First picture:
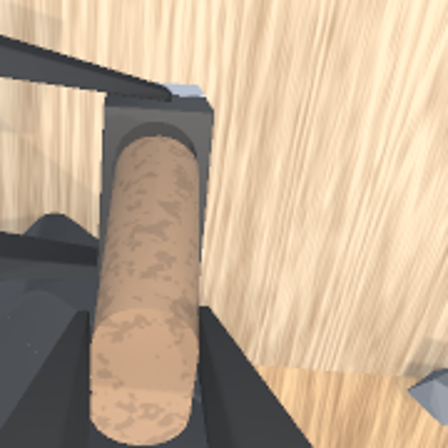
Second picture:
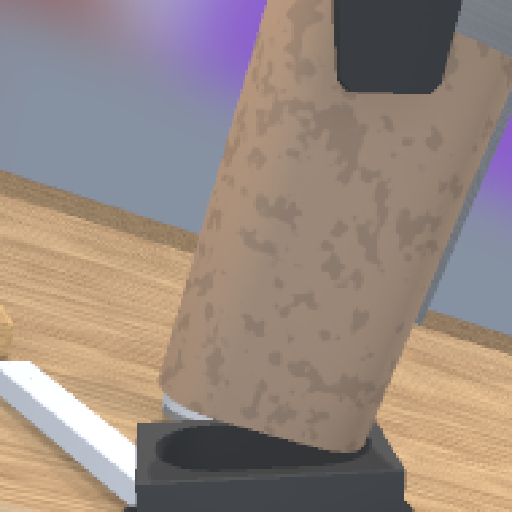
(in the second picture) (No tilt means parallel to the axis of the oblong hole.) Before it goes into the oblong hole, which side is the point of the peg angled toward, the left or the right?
It's angled toward the left.

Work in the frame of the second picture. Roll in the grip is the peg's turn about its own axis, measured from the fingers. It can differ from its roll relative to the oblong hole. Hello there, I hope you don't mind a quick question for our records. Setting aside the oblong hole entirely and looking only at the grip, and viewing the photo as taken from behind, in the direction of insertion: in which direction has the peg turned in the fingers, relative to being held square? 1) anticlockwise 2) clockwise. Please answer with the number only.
2
